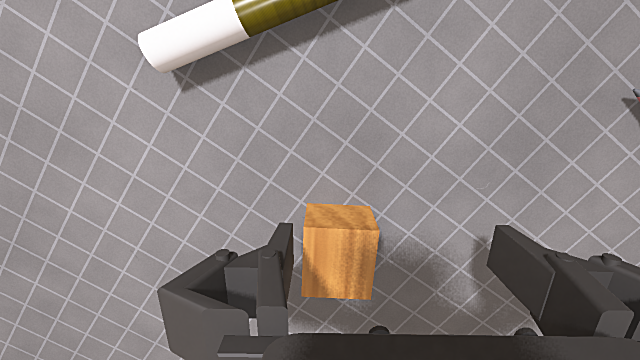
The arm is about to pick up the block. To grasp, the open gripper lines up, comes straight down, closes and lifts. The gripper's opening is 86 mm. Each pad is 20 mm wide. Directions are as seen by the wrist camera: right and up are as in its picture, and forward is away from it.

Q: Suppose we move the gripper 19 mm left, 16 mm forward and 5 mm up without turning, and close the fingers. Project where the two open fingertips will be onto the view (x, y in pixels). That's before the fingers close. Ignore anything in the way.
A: (257, 225) and (431, 227)

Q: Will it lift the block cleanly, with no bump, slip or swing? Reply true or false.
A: true
